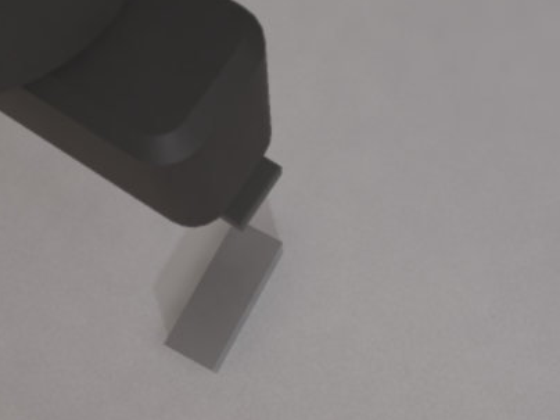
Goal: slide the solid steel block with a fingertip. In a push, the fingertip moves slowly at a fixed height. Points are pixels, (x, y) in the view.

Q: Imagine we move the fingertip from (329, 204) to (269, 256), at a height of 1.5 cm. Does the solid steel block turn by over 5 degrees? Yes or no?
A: No
